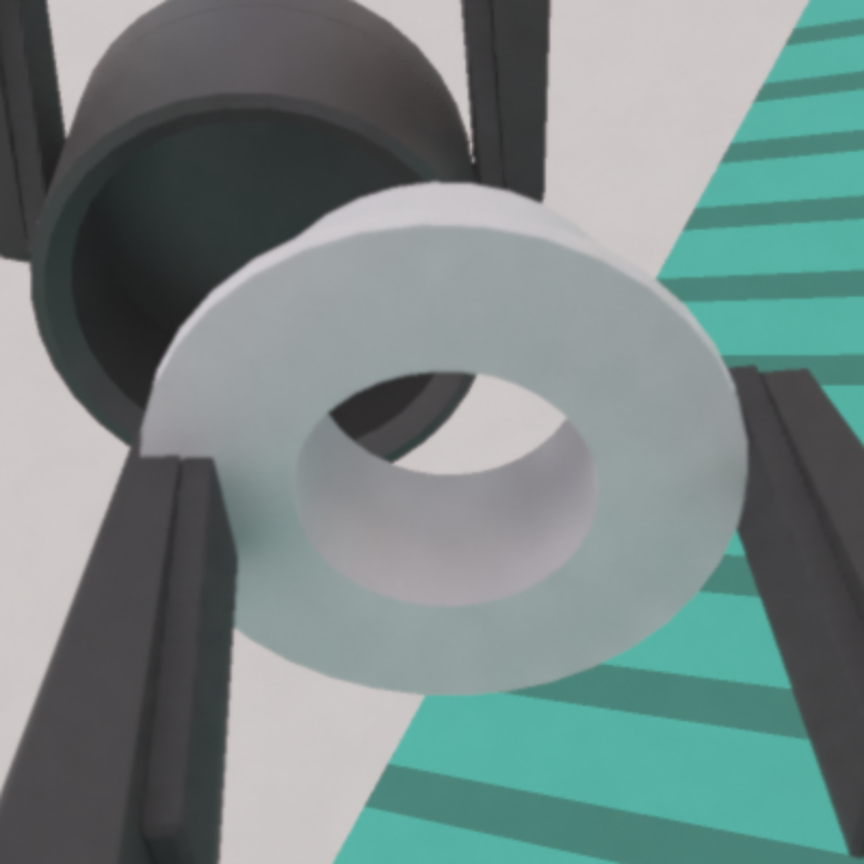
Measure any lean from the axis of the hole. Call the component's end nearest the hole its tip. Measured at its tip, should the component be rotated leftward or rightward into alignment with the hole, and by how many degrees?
Leftward, 4°
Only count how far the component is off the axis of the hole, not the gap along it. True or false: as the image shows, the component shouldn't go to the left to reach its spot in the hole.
False
